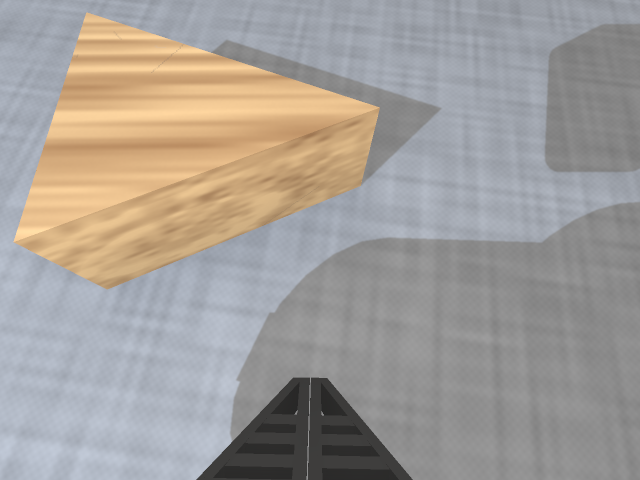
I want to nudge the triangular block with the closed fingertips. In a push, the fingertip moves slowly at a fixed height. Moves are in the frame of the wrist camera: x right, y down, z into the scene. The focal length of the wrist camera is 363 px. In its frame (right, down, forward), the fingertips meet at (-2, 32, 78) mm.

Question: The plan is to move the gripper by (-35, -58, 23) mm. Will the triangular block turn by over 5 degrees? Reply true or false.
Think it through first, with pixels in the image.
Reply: The push goes from (310, 389) to (187, 147).
In the image, it goes mostly up.
The center of mass is at (189, 155). Projected to the push's height, it's at (185, 146).
The push's line passes through the center of mass.
Pushing up, through the center of mass, slides it with almost no turn.
Answer: false

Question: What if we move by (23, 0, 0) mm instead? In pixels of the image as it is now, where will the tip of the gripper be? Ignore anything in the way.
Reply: (417, 389)

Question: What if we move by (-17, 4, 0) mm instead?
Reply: (233, 406)

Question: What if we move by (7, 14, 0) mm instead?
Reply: (340, 453)

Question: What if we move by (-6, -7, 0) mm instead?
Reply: (280, 359)

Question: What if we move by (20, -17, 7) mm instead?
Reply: (395, 304)
